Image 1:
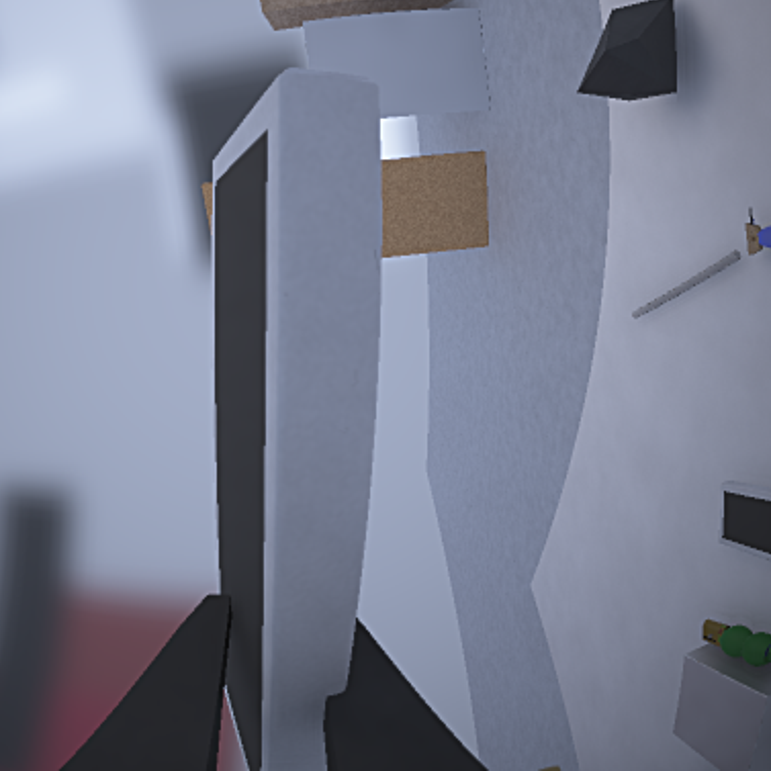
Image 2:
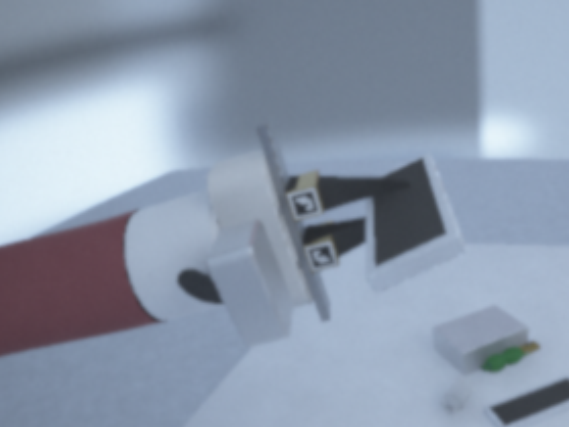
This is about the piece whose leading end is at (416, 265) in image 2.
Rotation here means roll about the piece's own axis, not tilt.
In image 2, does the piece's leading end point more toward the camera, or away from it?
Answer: toward
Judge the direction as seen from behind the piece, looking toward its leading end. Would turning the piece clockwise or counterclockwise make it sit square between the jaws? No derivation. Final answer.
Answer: counterclockwise
